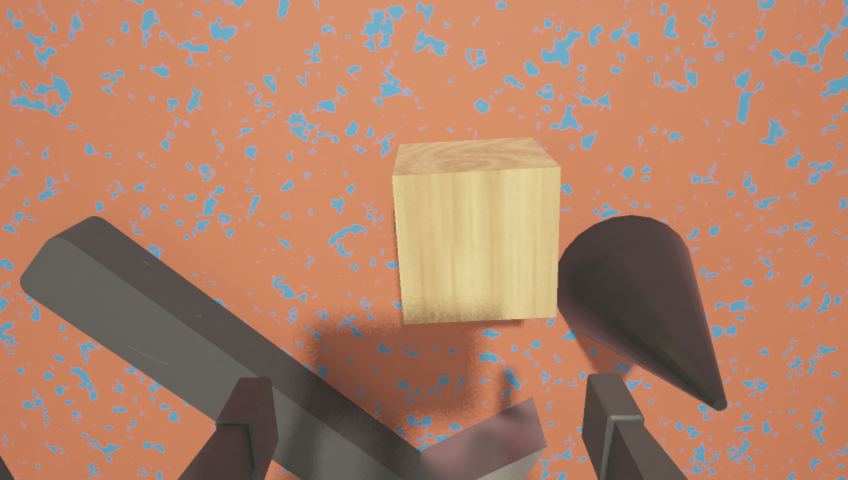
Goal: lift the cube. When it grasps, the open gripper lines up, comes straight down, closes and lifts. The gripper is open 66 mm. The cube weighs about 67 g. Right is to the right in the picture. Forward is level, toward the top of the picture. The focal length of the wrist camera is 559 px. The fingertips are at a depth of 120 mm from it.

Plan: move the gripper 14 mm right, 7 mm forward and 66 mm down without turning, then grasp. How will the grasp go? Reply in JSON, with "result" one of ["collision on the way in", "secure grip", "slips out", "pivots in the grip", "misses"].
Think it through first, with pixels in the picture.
Open fingertips: (367, 261) and (574, 258)
Their height above the table: 39 mm
Way in: clear.
The fingers overlap it by 9 mm from their tips.
Width at the pads: 48 mm
Once gripped, the pads press on it head-on.
Weight: about 67 g
Center of mass: (471, 224), 7 mm horizontally from the middle of where it's gripped
The pads can hold that.
Answer: {"result": "secure grip"}

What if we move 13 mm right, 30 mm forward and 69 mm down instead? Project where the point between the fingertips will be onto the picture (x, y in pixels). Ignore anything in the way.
(469, 186)
